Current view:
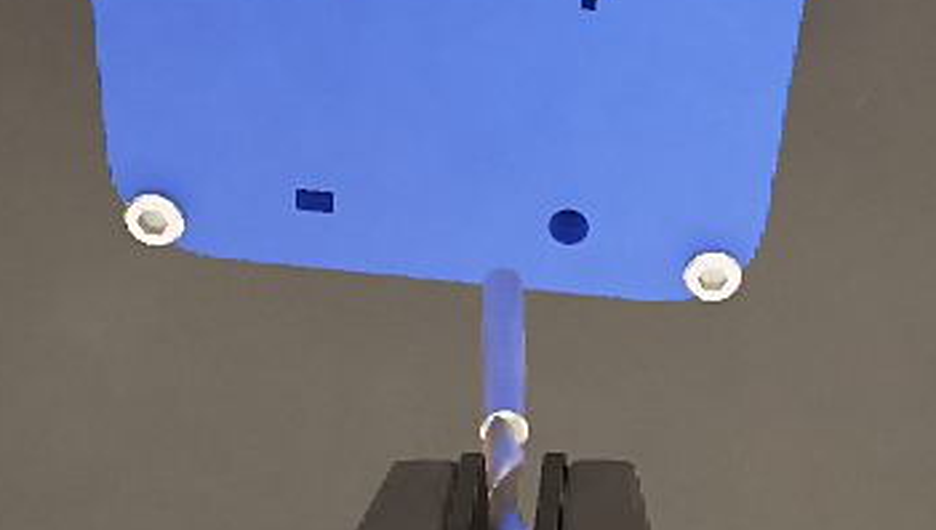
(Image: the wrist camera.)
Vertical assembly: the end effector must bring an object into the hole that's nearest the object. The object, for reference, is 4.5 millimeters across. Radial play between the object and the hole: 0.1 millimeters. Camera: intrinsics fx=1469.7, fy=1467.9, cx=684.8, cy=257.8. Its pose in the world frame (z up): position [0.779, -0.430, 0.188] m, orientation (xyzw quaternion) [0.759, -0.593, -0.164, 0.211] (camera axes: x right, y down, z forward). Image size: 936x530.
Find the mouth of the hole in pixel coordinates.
(568, 227)

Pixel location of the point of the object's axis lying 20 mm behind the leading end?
(503, 378)

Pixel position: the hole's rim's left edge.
(548, 223)

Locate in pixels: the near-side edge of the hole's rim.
(571, 209)

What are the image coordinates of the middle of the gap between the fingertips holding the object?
(518, 499)

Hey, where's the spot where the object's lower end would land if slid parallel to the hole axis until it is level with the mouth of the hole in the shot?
(512, 236)

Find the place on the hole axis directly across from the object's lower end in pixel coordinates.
(562, 273)

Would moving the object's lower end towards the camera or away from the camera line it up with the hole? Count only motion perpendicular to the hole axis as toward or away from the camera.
towards

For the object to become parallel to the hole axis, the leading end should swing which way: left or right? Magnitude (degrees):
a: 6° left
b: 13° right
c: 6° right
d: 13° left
c

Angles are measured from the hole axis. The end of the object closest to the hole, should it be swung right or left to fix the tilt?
It should be swung right.

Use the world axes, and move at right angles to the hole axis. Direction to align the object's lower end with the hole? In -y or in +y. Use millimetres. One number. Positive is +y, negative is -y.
-6.2

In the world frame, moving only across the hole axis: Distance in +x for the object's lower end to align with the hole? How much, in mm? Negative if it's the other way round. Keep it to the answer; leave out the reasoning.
2.9

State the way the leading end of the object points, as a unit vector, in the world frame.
[-0.08, 0.10, -0.99]

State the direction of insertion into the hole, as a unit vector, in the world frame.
[0.00, 0.00, -1.00]

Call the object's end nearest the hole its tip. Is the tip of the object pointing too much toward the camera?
No

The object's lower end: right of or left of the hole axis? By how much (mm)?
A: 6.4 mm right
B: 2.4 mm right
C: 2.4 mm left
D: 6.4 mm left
D

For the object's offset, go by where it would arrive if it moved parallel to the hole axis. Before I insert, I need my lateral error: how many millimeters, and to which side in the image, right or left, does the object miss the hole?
6.4 mm, left
